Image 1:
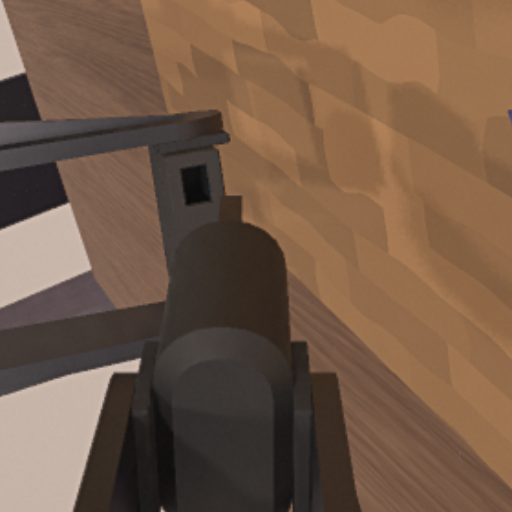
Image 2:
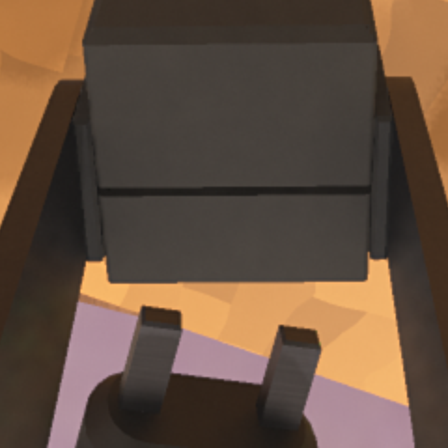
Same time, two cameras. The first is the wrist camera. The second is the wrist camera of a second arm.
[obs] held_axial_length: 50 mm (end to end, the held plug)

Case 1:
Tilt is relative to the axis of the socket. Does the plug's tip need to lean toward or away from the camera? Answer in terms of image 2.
It needs to lean toward the camera.

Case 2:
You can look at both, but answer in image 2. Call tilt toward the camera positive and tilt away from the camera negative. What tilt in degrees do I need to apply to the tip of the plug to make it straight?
+13.8°

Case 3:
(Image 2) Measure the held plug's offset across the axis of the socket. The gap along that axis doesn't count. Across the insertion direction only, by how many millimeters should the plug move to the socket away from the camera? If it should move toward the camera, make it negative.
-2.4 mm

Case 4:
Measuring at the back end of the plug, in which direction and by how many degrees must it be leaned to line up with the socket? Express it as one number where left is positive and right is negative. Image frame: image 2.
-16.5°

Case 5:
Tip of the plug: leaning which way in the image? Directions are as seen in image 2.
Right

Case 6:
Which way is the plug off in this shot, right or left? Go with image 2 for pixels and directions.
It's off to the left.

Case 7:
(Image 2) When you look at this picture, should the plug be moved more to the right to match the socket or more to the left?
right

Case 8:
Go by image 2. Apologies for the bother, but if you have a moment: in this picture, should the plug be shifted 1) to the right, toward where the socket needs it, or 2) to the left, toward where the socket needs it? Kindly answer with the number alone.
1
